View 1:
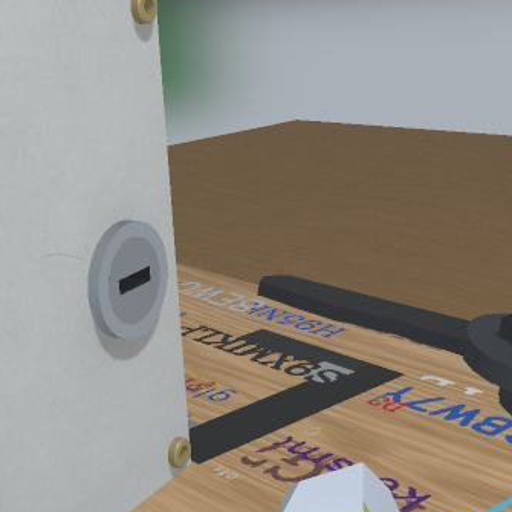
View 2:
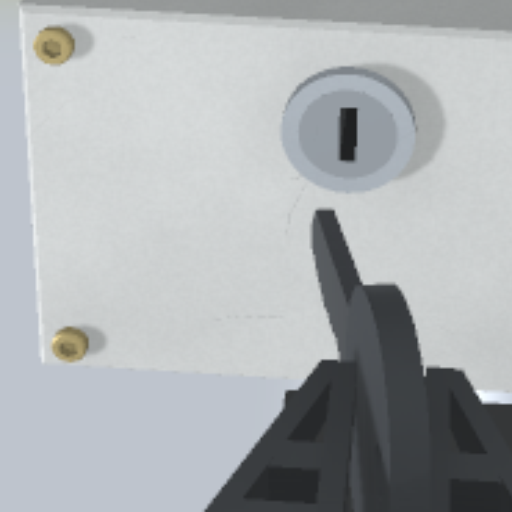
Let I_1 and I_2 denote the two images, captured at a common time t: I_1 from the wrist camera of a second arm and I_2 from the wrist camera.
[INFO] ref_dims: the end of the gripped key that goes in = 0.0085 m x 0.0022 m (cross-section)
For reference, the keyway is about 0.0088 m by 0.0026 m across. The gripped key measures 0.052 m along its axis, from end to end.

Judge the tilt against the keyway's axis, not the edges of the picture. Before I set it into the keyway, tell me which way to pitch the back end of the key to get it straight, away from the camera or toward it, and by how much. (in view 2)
Away from the camera by 16°

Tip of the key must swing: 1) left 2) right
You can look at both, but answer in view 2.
2

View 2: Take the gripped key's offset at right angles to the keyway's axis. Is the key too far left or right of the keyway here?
left
